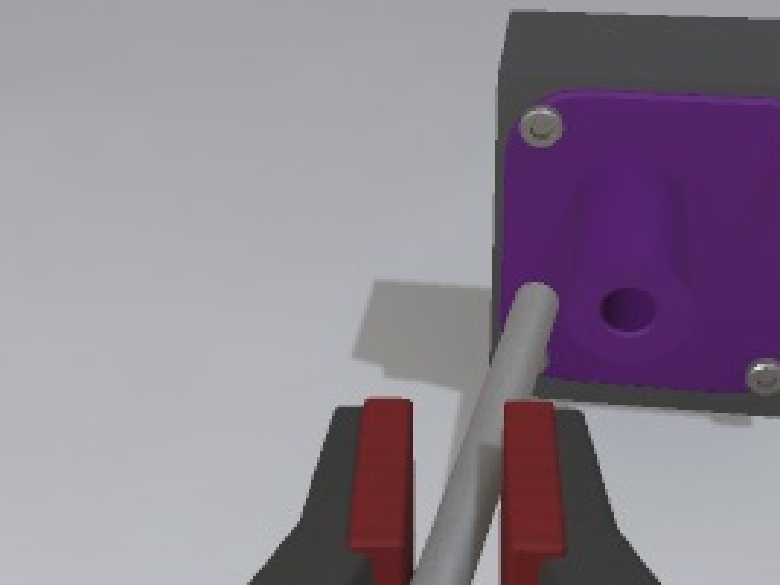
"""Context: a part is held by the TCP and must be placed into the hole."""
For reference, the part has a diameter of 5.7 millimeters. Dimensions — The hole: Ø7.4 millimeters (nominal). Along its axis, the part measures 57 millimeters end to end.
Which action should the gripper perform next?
Swing the part's tail end 7 deg to the right, pivoting on its tip. Move the part 12.2 mm to the right and 7.4 mm away from the viewer. Then guide it straight in.
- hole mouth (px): (628, 312)
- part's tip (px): (537, 301)
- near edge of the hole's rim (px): (630, 290)
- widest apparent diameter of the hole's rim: 54 px
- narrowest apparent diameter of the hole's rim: 43 px
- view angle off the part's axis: 36 deg
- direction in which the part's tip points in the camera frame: [0.29, -0.55, 0.79]
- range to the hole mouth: 17.7 cm
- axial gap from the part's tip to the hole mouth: 9.2 mm
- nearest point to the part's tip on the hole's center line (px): (628, 352)
